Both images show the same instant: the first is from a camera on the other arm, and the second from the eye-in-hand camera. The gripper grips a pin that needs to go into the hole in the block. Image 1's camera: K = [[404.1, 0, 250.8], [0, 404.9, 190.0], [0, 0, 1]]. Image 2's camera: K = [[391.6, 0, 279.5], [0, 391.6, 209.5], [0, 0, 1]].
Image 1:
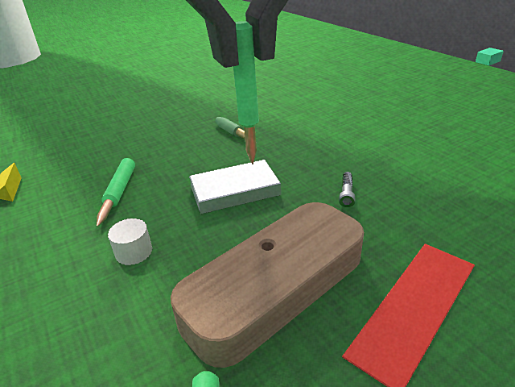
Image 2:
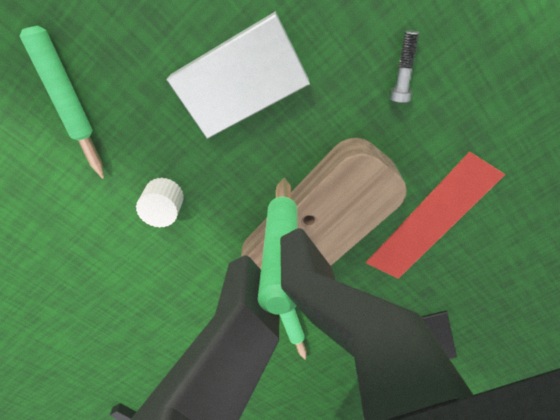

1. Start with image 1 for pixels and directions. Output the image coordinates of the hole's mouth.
x=267, y=244
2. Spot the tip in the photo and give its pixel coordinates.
x=252, y=164
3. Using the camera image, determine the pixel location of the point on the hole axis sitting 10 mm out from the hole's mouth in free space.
x=266, y=228
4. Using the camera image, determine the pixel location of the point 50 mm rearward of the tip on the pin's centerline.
x=243, y=64
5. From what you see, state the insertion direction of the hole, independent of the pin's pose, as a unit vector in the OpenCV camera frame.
[0.06, 0.81, 0.58]
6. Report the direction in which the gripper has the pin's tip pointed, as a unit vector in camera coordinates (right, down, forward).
[0.08, 0.84, 0.53]
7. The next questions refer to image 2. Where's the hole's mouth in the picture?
x=309, y=221
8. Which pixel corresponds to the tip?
x=284, y=178
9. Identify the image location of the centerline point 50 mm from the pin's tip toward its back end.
x=280, y=259
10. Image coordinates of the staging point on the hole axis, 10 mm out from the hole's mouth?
x=310, y=234
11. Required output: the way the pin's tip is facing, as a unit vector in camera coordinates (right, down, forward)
[0.03, -0.51, 0.86]
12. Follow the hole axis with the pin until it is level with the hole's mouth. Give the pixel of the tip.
x=283, y=154
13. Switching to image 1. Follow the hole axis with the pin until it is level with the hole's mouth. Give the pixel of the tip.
x=254, y=197
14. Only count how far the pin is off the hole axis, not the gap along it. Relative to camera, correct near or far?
Near
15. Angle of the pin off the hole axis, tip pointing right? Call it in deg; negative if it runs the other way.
1
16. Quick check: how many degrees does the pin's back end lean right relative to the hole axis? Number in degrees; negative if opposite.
-1
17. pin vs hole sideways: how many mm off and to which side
5 mm, left
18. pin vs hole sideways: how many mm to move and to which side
5 mm, right
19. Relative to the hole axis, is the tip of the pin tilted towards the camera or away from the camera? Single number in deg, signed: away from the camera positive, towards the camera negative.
-3
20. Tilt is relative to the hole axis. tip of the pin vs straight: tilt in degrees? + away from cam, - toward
-3°
